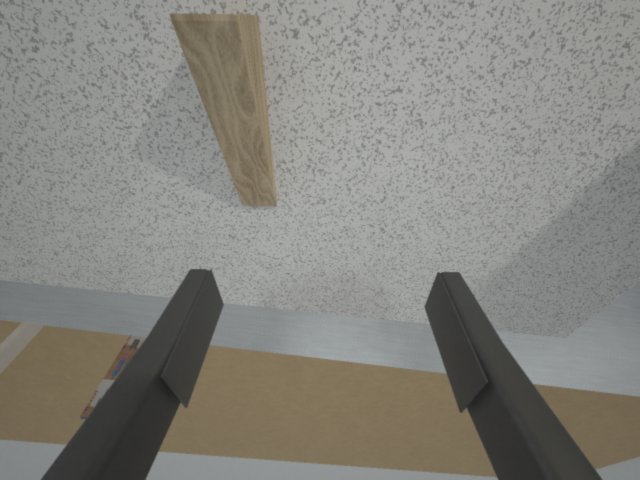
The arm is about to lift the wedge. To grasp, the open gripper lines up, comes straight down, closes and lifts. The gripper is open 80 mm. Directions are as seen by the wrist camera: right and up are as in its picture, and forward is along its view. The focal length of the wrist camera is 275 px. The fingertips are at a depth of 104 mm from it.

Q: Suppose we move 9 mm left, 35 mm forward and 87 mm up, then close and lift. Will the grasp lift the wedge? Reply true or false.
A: false

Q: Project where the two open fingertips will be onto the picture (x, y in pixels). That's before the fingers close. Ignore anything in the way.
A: (226, 105) and (384, 105)

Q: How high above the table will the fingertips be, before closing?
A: 20 mm
